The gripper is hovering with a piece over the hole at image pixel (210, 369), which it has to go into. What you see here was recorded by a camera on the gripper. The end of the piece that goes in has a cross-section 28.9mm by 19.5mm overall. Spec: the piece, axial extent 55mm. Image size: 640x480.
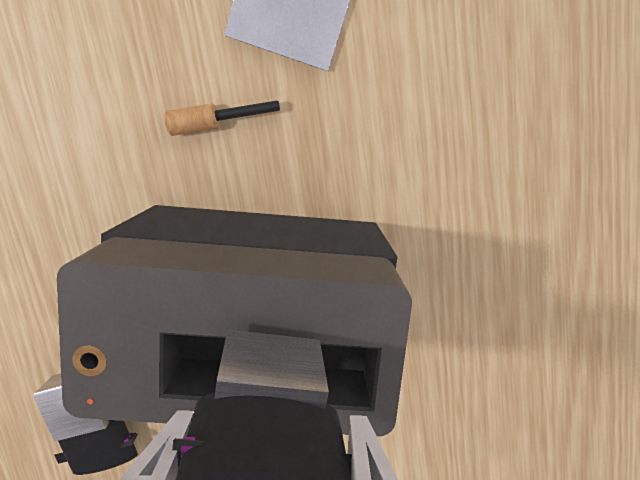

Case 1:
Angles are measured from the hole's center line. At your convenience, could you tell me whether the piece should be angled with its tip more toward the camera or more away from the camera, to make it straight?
Away
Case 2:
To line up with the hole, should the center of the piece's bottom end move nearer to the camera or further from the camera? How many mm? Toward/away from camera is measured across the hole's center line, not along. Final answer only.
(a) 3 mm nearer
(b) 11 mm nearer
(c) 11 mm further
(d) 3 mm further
c
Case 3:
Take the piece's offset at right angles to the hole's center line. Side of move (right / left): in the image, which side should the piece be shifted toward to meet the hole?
Left
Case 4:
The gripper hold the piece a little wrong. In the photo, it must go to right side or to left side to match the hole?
Left side
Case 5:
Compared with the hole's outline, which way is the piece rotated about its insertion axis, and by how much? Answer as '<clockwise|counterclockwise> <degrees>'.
clockwise 4.7
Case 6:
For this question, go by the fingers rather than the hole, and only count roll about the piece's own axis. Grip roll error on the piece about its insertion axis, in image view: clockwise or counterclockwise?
clockwise
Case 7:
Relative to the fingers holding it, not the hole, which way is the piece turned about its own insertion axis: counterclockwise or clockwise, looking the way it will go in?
Clockwise
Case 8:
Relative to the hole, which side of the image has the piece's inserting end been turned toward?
Left
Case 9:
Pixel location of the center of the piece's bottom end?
[269, 360]
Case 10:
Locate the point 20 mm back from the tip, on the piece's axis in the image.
[268, 397]
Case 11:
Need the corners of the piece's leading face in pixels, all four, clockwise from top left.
[230, 329], [316, 339], [307, 389], [223, 381]
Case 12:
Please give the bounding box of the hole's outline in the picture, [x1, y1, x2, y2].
[162, 335, 259, 401]
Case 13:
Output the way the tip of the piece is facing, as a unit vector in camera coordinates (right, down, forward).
[-0.08, -0.29, 0.95]
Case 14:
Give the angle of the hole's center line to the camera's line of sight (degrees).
30.6°
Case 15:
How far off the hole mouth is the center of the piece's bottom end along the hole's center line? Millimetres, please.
4 mm
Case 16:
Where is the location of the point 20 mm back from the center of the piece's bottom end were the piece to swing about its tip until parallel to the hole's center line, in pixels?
[263, 394]
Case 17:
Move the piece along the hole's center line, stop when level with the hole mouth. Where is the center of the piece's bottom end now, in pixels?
[271, 353]
